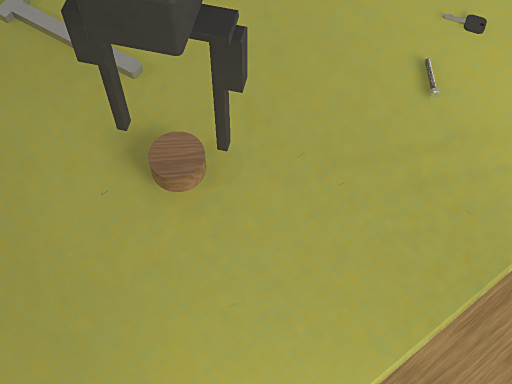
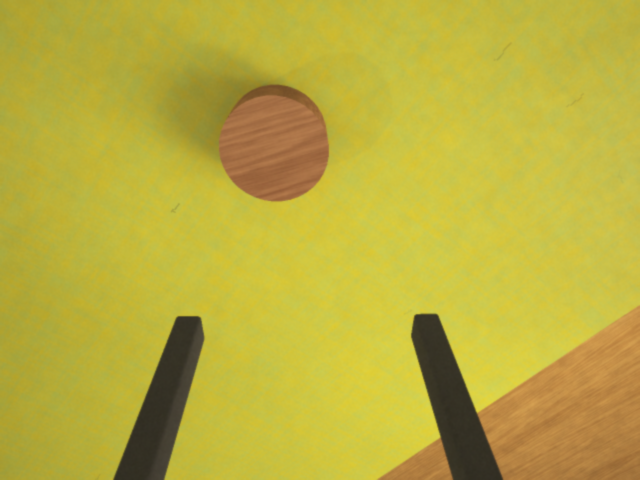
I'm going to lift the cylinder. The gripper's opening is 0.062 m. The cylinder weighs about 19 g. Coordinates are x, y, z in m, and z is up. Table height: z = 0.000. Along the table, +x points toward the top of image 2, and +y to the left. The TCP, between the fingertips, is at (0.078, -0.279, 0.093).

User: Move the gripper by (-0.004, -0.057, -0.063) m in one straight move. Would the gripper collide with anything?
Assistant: No.

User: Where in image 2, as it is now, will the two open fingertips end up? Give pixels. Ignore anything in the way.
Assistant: (367, 231) and (510, 230)

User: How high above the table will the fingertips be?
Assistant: 0.030 m
